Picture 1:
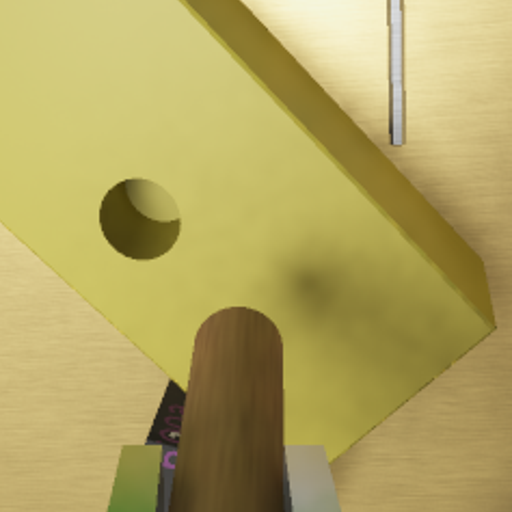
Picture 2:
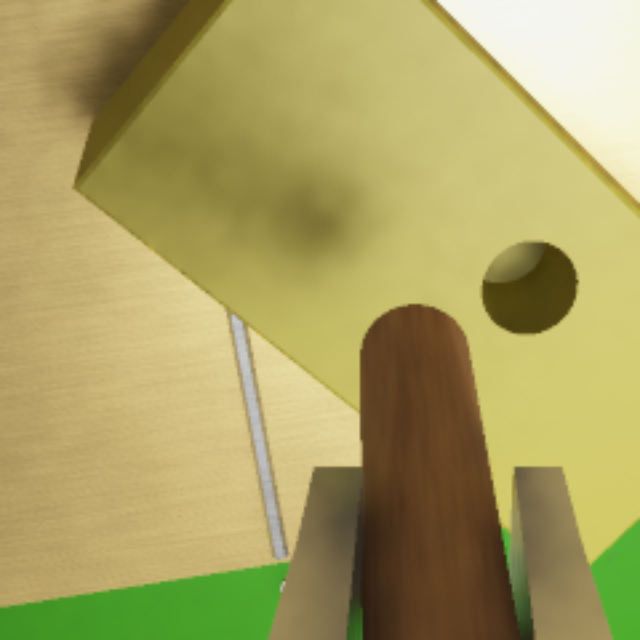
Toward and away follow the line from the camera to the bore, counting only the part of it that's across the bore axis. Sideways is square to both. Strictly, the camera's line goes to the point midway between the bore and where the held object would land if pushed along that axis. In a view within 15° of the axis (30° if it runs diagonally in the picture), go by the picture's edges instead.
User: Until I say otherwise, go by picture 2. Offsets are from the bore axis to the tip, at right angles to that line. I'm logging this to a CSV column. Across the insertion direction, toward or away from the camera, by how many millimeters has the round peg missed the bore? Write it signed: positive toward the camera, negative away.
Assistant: 14.9

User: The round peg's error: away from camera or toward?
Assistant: Toward the camera.

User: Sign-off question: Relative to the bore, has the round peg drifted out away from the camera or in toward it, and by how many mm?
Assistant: In toward the camera, 14.9 mm

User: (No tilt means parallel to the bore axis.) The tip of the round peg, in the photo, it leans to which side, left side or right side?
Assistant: right

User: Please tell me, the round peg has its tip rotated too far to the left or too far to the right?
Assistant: Too far to the right.

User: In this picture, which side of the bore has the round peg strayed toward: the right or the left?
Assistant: It has strayed toward the left.

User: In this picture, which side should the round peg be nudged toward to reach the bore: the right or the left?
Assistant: It should be nudged toward the right.
